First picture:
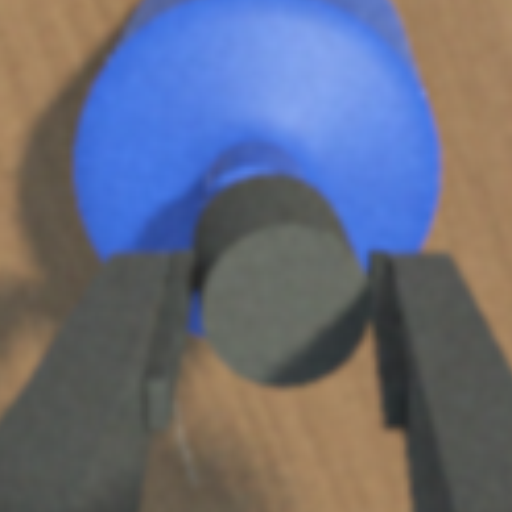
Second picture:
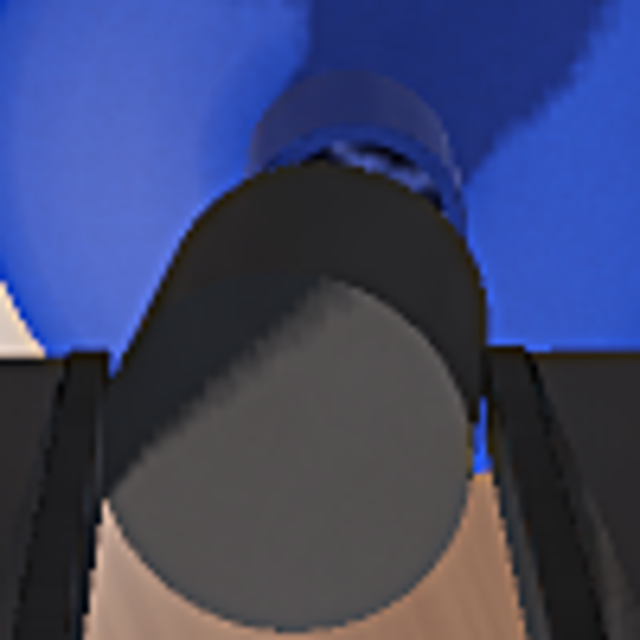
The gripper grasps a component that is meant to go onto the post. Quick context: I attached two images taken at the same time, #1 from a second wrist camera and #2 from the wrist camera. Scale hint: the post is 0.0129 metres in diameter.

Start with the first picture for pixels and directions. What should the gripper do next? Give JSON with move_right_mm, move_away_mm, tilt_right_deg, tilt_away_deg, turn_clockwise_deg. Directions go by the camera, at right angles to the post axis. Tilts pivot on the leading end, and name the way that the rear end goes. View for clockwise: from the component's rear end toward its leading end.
{"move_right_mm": -2.0, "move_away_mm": 1.0, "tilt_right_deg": -7, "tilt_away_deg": 0, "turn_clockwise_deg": 0}
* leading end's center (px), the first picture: [268, 246]
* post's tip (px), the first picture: [253, 219]
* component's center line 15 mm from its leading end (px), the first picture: [282, 292]
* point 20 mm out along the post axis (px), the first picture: [247, 274]
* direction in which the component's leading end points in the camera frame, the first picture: [-0.12, -0.33, 0.94]
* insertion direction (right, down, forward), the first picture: [0.00, -0.33, 0.94]
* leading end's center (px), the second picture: [325, 319]
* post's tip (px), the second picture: [355, 232]
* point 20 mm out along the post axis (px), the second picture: [368, 346]
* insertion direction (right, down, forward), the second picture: [-0.01, -0.16, 0.99]
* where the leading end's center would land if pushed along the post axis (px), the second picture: [320, 246]
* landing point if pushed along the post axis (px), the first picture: [270, 212]
